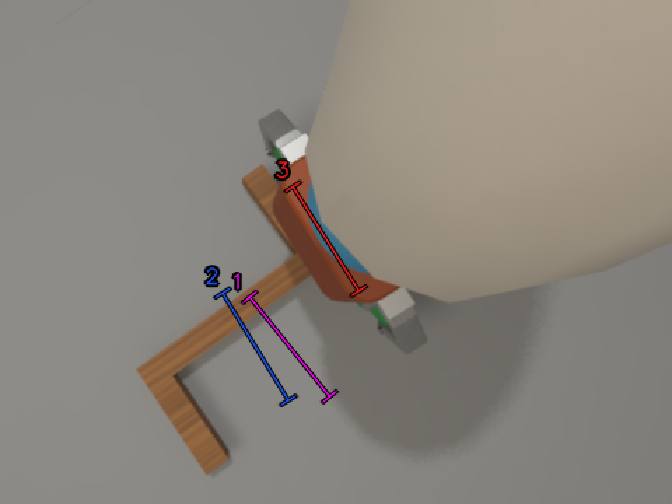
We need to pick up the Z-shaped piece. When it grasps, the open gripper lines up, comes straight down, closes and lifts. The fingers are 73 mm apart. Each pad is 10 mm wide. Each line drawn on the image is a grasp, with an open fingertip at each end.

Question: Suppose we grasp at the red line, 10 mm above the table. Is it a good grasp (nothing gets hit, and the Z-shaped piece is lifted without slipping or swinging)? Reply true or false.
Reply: false
